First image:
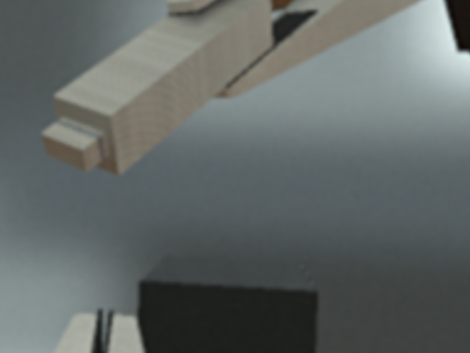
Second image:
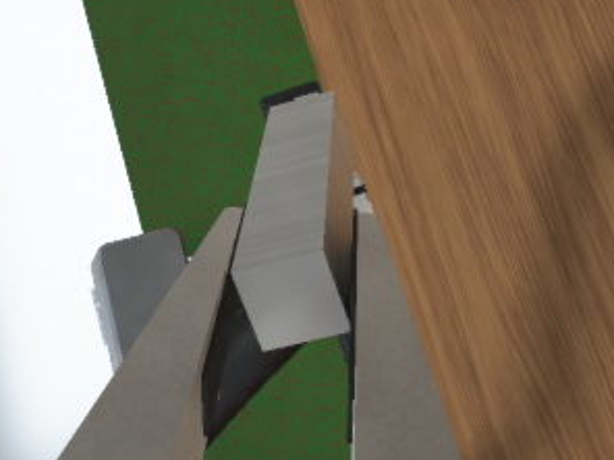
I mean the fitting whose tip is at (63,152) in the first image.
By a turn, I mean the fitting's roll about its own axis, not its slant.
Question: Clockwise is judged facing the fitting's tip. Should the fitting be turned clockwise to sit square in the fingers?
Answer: No
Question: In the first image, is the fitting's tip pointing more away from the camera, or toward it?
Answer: Toward
